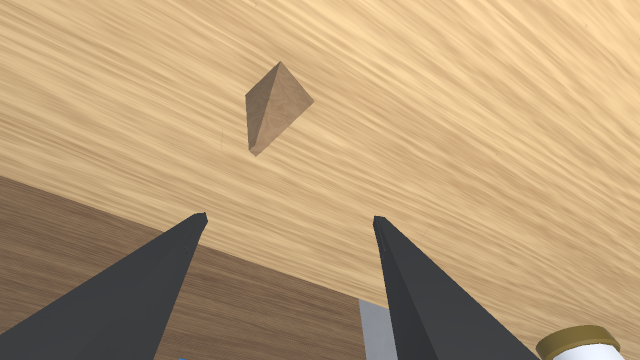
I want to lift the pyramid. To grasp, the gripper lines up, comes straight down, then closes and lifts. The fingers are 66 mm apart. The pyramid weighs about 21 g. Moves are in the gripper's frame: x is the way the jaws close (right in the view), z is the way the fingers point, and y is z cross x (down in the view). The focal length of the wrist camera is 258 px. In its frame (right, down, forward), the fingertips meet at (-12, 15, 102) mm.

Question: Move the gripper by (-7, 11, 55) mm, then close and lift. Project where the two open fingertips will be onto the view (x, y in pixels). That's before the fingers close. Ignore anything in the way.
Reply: (232, 169) and (343, 171)

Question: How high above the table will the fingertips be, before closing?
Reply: 47 mm

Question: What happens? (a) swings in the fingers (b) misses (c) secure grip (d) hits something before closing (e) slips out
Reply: b
